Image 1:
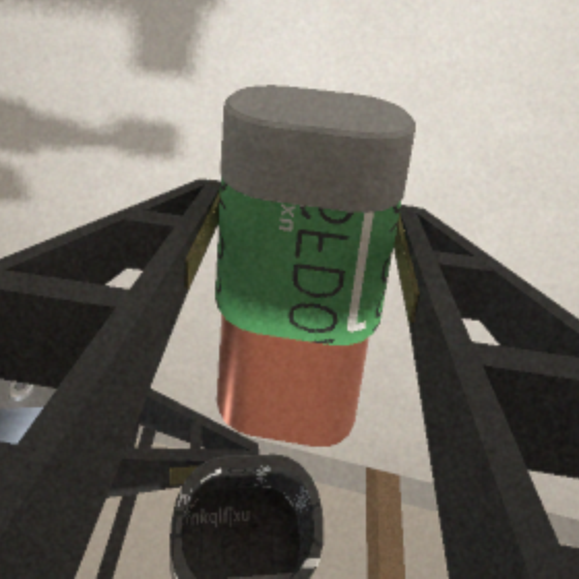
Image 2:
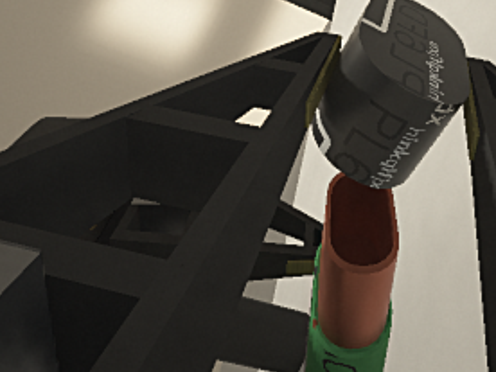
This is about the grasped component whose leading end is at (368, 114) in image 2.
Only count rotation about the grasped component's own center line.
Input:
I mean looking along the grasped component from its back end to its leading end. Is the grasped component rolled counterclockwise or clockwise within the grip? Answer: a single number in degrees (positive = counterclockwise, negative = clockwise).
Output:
0

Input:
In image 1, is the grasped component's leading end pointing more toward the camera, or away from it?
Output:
Toward

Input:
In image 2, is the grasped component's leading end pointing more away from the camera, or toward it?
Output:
Away
